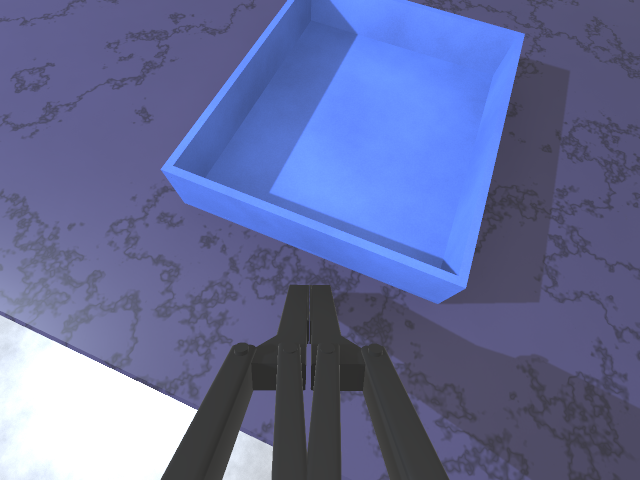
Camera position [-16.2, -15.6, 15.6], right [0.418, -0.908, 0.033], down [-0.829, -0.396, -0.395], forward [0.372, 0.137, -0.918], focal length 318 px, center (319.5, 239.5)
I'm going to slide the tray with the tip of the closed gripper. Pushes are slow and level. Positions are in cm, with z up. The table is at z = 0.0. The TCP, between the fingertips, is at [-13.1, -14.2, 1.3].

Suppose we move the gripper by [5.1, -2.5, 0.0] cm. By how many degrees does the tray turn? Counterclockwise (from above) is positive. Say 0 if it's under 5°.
13
